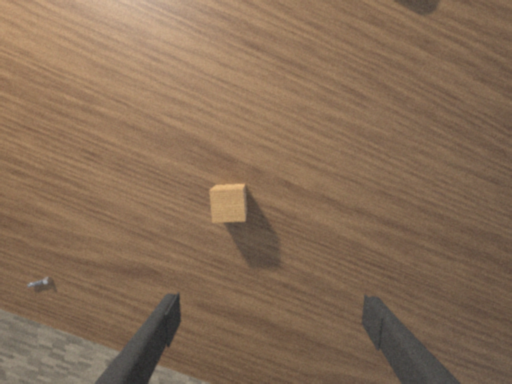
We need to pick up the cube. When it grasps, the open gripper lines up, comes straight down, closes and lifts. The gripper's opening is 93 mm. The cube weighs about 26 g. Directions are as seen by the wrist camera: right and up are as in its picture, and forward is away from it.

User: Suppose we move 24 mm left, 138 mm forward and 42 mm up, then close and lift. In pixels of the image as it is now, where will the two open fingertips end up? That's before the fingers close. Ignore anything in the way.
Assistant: (199, 207) and (283, 207)

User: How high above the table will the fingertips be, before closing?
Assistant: 23 mm

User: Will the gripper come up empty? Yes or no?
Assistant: No
